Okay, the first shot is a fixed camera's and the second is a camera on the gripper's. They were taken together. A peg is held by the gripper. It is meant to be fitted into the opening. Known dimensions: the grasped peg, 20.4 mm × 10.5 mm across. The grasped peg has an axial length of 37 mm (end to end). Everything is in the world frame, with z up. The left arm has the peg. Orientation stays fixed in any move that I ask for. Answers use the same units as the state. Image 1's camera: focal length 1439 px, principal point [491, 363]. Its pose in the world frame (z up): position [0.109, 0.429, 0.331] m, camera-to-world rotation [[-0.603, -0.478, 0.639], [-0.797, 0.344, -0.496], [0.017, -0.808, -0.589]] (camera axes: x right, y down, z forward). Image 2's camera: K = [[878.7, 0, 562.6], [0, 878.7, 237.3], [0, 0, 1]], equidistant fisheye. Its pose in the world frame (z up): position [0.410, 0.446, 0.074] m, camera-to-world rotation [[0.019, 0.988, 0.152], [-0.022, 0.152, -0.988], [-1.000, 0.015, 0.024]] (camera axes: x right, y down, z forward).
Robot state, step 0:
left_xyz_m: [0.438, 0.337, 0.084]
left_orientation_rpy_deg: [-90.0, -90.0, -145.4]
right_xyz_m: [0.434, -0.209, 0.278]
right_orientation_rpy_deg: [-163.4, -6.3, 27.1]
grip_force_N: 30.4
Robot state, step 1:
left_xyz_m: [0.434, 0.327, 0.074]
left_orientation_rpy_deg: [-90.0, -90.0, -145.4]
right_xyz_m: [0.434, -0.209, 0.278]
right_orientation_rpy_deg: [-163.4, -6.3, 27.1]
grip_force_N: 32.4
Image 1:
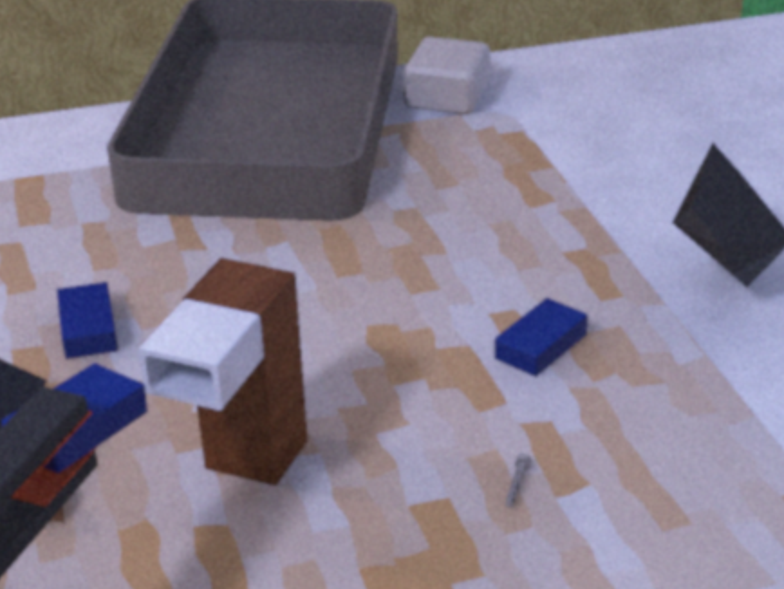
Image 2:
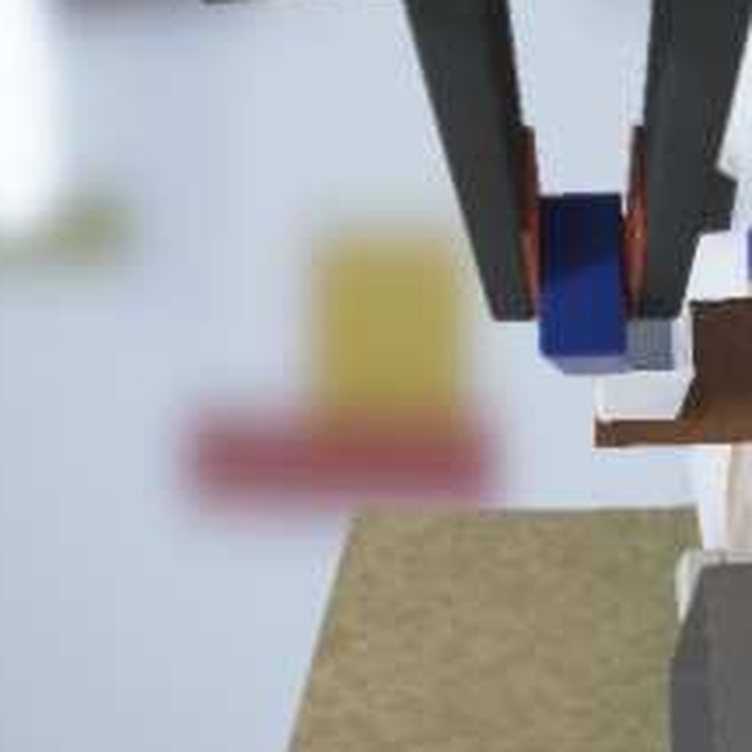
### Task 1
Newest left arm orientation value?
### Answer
[-90.0, -90.0, -145.4]
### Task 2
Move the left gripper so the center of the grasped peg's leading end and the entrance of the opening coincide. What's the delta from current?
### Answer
[0.005, -0.020, -0.009]
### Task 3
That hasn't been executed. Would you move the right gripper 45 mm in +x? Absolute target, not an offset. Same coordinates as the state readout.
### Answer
[0.479, -0.209, 0.278]
